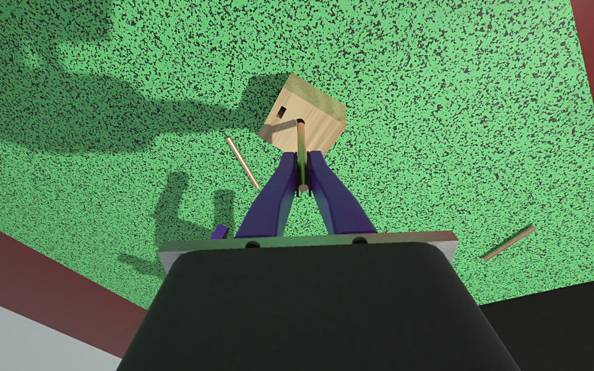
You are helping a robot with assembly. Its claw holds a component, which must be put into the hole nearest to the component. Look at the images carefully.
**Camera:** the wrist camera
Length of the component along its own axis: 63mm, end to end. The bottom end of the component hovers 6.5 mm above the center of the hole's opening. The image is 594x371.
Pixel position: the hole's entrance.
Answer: (299, 123)
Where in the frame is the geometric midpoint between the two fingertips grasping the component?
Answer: (302, 164)
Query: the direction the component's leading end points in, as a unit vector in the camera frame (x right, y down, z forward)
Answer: [-0.01, -0.70, 0.71]
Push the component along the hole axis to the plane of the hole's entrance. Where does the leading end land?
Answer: (301, 122)
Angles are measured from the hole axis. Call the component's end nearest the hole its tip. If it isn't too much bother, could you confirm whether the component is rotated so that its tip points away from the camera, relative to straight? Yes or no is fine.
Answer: No
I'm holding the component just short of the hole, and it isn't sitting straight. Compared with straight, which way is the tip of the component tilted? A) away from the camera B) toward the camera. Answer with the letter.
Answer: B
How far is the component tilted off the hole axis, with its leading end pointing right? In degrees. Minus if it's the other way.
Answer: -10
